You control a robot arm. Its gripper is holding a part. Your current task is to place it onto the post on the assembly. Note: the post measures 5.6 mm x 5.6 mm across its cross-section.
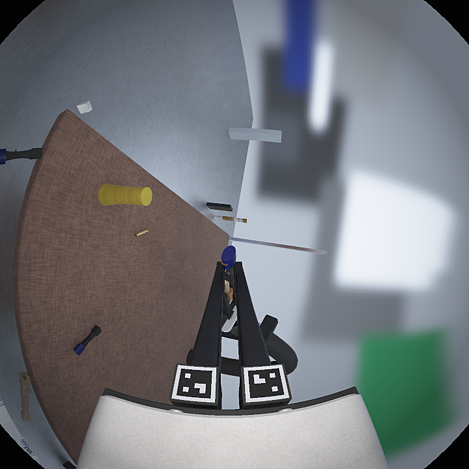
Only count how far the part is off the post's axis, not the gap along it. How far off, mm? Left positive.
-5 mm

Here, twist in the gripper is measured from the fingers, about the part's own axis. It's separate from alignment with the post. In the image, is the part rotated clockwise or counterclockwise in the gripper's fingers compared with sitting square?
clockwise

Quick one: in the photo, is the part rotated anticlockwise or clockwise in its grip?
It's rotated clockwise in its grip.

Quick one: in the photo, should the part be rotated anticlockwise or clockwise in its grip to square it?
It should be rotated anticlockwise in its grip.

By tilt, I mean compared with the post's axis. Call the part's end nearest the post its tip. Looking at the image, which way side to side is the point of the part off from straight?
Right

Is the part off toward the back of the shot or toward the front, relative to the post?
Toward the front

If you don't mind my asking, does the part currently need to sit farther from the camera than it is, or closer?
farther

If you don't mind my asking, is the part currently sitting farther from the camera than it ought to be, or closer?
closer
